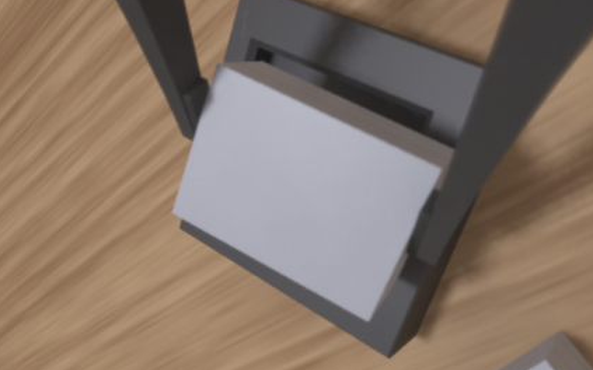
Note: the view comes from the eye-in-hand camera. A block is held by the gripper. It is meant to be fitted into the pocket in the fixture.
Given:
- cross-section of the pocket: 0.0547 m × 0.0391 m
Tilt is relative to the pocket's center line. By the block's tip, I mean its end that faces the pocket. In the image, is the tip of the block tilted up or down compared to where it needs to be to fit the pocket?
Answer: up
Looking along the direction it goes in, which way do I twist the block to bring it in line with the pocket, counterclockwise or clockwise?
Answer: Twist it 3° counterclockwise.
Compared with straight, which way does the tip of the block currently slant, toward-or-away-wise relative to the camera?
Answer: Away from the camera
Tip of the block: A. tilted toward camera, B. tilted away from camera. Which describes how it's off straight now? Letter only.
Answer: B
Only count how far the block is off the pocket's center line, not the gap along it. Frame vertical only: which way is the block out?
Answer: Toward the bottom
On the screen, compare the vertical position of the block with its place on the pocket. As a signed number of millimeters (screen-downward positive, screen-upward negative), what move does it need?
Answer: -7.6 mm
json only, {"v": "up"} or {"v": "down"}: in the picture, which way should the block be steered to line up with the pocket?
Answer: {"v": "up"}
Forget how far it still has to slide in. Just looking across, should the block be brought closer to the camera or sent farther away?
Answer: farther away
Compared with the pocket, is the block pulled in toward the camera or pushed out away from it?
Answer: Pulled in
